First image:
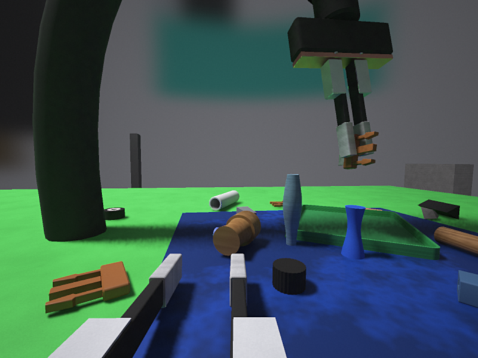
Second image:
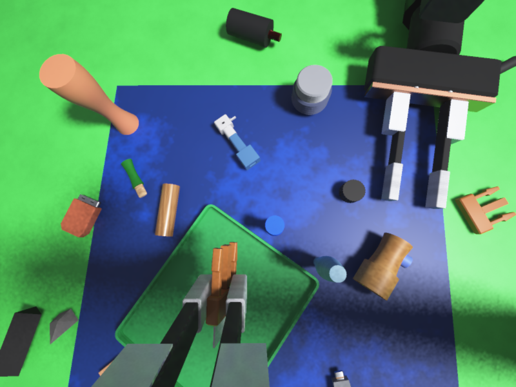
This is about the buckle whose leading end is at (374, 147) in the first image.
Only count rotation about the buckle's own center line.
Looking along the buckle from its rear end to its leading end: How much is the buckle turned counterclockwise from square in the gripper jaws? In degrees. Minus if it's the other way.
13
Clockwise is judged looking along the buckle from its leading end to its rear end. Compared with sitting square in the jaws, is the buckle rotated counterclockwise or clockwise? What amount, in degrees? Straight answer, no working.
Clockwise, 13°
